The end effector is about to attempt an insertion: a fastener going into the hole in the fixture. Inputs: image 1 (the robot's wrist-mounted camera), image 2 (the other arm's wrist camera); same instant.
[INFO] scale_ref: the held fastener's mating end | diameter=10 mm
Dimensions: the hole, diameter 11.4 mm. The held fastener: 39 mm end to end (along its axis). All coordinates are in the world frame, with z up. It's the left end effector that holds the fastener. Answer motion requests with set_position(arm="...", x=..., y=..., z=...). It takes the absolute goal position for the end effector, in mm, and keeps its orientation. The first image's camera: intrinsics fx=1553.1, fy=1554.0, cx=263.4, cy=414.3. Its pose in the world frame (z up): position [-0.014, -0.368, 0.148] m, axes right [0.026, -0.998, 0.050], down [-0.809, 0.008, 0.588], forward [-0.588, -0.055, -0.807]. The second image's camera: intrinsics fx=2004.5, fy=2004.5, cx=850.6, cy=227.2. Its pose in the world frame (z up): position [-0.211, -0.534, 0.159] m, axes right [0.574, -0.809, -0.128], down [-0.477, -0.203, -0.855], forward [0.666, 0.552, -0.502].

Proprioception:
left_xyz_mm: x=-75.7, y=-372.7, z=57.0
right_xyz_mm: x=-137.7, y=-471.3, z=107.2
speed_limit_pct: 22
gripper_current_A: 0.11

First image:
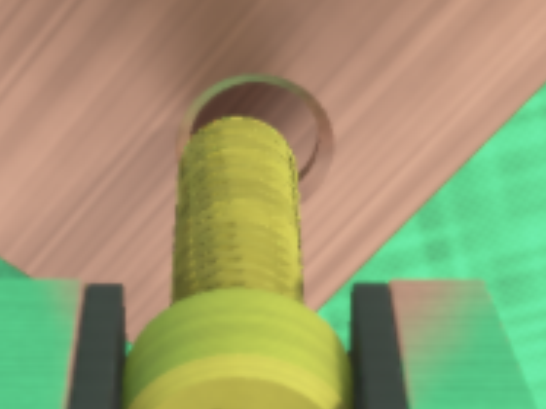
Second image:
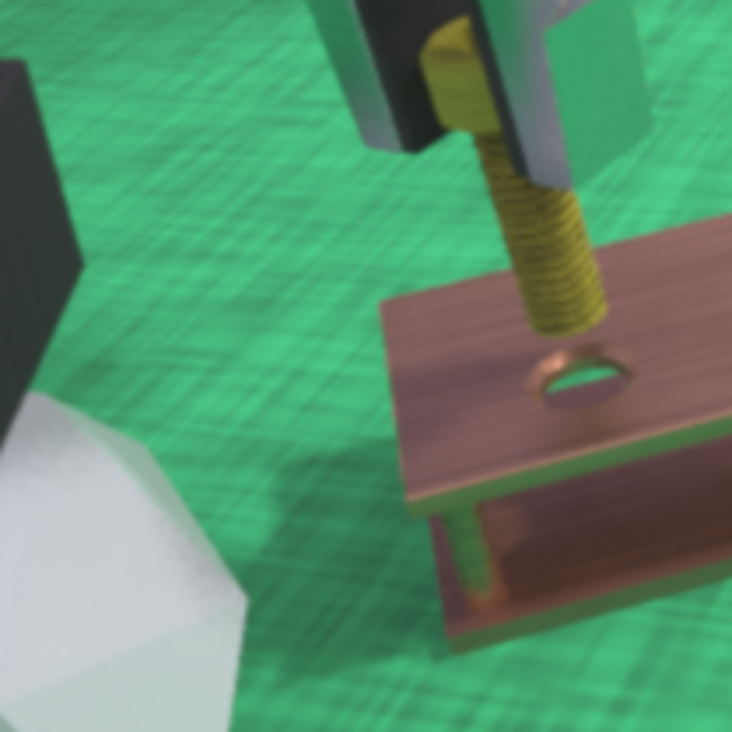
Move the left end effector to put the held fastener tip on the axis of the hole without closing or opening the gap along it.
set_position(arm="left", x=-77.4, y=-374.5, z=57.0)
